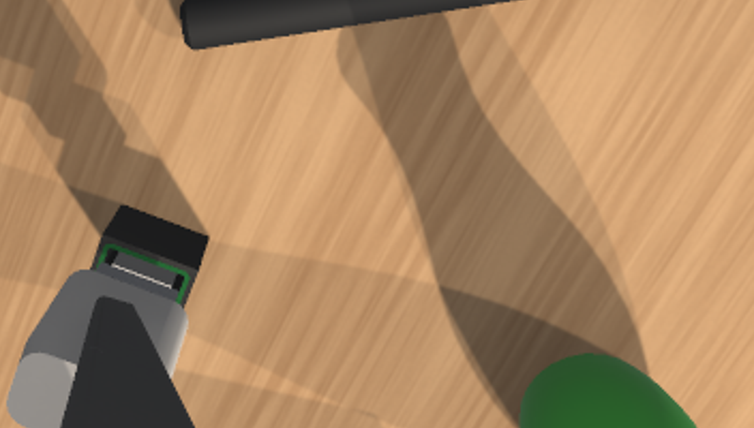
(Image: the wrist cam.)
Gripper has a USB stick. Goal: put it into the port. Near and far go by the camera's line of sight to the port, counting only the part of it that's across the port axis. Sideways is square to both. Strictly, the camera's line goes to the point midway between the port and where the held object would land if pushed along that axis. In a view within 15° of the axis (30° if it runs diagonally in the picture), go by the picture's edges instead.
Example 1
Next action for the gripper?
It's lined up and straight, so push it straight in.
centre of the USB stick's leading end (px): (135, 289)
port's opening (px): (141, 275)
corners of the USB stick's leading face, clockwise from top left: (101, 260), (179, 290), (168, 317), (91, 288)
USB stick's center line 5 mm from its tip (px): (129, 300)
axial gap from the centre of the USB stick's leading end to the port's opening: 6 mm
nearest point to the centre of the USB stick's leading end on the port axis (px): (135, 289)
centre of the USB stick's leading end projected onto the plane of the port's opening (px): (141, 275)
